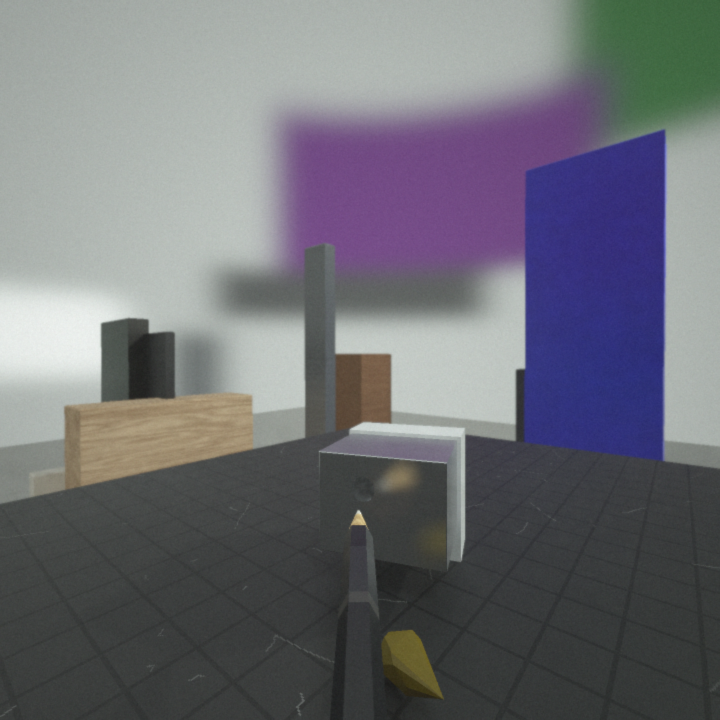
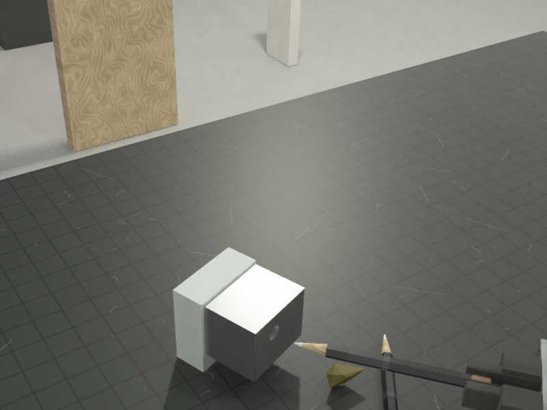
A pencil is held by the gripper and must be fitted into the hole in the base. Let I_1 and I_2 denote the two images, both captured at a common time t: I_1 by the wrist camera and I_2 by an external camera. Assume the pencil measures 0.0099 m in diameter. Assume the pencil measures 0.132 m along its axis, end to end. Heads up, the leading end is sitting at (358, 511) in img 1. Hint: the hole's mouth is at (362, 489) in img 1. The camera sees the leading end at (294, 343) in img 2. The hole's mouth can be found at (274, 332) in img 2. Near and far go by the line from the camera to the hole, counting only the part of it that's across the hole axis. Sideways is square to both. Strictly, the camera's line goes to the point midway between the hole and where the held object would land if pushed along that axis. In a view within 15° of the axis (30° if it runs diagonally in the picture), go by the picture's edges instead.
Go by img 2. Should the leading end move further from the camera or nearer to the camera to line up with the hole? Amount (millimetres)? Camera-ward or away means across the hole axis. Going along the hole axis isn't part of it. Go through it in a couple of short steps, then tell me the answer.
Img 2: leading end at (294, 343), hole at (274, 332)
Img 1: leading end at (358, 511), hole at (362, 489)
Let g be the gap along the axis, d the offset away from img 2's camera, and s the offset downward in img 2
s ≈ -0.1 mm
In img 2 it looks 15.9 mm out along the axis: 0.92 g + 0.4 d = 15.9
In img 1 it looks 5.1 mm across the axis (down is positive): 0.99 d - 0.1 s = 5.1
Solving: g = 15.0 mm, d = 5.1 mm
=> nearer, 5.1 mm
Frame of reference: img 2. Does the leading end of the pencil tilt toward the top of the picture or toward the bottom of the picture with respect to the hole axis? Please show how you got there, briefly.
Leading end at (294, 343)
50 mm back along its center line: (365, 358)
If it were straight, that would be at (356, 376)
The difference has a component of 19.8 px toward the top of the picture
At about 1.51 px/mm, that's 19.8 / 1.51 = 13.1 mm
Its back end leans asin(13.1 / 50) = 15° that way, so its leading end points toward the bottom of the picture
=> down
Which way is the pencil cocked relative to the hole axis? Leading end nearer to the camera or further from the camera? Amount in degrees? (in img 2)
nearer, 13 degrees
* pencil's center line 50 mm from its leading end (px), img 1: (358, 581)
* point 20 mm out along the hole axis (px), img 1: (346, 505)
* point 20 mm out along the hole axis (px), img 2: (297, 345)
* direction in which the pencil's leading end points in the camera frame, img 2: [-0.96, -0.17, 0.22]
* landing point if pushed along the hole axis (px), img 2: (276, 333)
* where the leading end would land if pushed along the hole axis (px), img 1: (369, 498)
